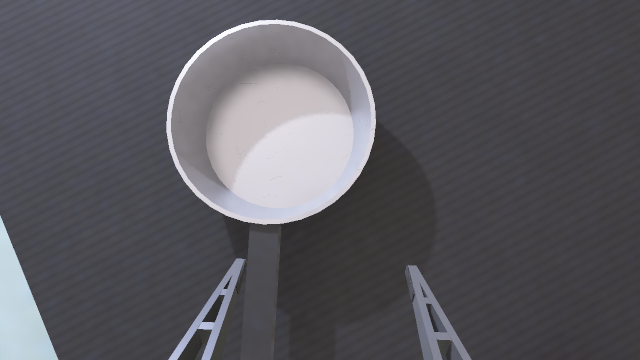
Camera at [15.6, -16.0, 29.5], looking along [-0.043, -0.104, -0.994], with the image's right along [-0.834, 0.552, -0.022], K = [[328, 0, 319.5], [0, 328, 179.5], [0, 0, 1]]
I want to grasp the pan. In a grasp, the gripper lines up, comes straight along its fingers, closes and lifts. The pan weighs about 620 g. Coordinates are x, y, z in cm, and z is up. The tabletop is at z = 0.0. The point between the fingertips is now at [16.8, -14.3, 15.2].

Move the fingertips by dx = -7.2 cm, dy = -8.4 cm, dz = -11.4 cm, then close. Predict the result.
It swings in the fingers, since they grip too far from its center of mass.

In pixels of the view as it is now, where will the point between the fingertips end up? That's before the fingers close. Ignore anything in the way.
[342, 105]

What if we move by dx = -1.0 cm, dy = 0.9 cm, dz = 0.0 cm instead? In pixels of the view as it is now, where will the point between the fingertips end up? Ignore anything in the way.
[356, 270]

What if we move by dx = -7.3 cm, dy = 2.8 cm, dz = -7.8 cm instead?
[441, 222]

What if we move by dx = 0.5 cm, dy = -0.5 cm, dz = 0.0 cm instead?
[309, 262]
